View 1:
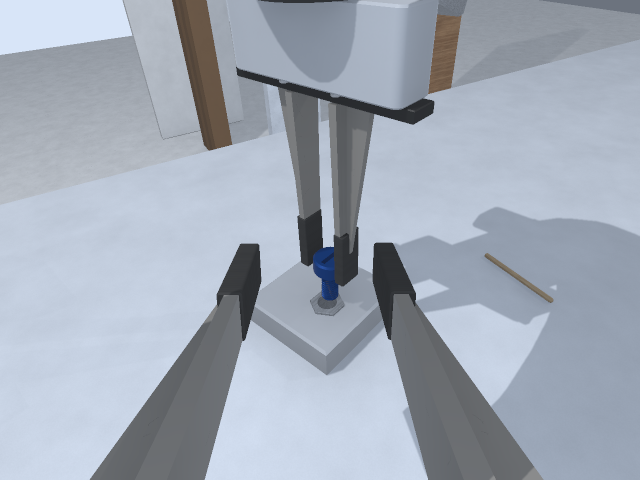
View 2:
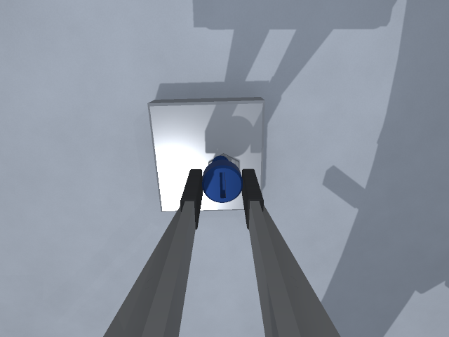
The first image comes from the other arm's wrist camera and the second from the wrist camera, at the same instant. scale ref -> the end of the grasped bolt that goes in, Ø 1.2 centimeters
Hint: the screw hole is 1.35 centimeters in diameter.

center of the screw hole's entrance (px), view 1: [327, 301]
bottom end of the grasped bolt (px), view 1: [330, 294]
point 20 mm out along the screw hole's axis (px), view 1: [326, 280]
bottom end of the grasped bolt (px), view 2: [220, 163]
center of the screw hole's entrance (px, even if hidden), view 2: [224, 170]
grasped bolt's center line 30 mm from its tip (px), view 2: [222, 181]
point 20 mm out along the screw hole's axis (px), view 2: [224, 183]
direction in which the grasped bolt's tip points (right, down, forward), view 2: [-0.05, -0.35, 0.93]
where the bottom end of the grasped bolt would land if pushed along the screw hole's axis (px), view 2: [220, 163]
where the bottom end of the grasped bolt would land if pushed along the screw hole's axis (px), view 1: [330, 295]
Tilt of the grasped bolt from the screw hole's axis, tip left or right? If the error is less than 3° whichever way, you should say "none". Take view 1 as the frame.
none
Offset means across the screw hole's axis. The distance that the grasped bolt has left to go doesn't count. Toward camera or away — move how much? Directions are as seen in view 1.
5.9 mm toward the camera.
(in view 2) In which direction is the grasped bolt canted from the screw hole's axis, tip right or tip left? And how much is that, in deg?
left, 3°
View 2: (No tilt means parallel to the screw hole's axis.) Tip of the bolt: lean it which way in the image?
Right
